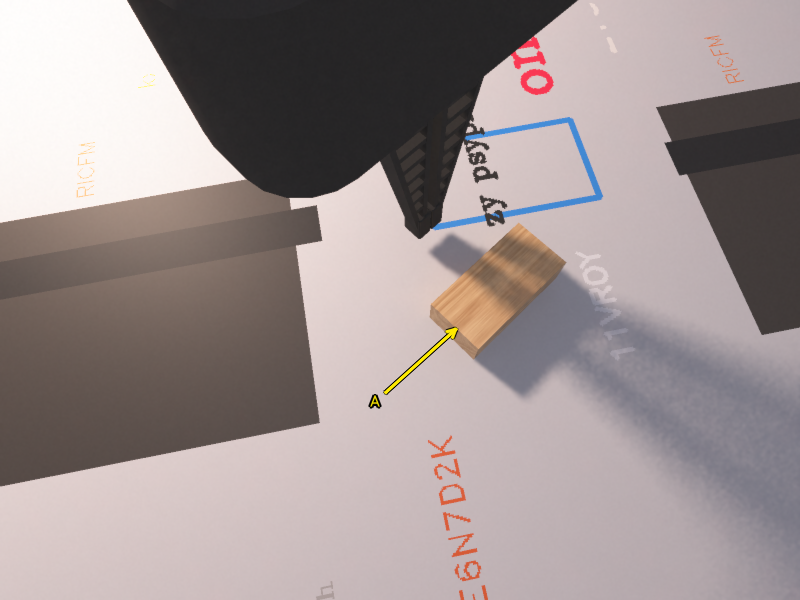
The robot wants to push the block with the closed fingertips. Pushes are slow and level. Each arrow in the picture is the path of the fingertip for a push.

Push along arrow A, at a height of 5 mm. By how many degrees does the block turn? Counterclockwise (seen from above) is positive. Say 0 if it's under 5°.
0

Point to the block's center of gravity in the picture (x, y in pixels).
(496, 290)
